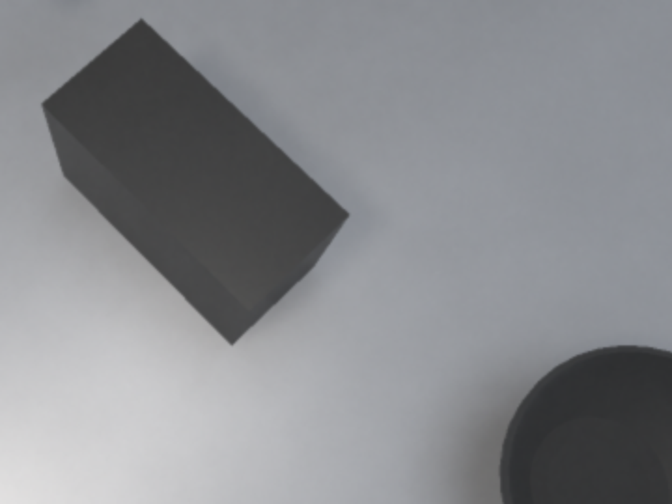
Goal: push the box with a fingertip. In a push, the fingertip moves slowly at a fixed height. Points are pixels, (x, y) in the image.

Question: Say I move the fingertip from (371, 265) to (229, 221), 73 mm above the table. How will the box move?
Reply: It slides, and turns clockwise by about 15° (seen from above).
